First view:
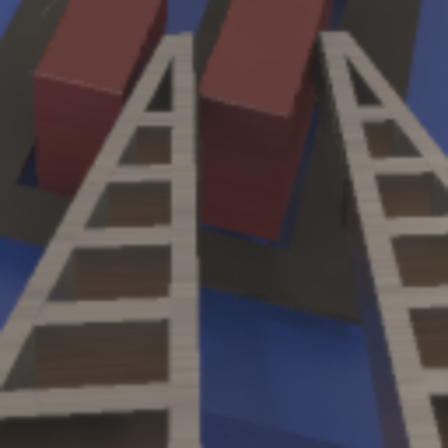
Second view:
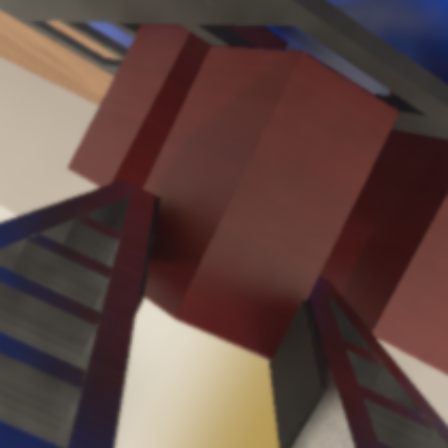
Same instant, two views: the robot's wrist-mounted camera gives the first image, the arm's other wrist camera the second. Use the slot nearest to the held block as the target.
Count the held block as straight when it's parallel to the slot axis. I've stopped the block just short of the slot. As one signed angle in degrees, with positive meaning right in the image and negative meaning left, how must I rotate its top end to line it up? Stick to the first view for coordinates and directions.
2°
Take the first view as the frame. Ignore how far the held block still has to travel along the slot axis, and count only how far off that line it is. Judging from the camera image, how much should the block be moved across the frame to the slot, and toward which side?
1 mm toward the left
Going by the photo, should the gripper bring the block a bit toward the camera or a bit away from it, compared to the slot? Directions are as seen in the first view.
A bit away from the camera, 3 mm.
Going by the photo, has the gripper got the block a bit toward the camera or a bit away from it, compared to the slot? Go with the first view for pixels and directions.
A bit toward the camera, 3 mm.
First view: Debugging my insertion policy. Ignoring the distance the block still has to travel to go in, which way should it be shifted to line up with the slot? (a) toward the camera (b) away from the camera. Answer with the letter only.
b
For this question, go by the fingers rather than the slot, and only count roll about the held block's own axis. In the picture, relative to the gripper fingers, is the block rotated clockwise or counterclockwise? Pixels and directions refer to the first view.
It's rotated clockwise.
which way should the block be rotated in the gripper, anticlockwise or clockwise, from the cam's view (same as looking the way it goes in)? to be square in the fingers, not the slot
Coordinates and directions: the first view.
anticlockwise
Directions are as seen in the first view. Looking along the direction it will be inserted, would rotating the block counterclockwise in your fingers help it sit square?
Yes
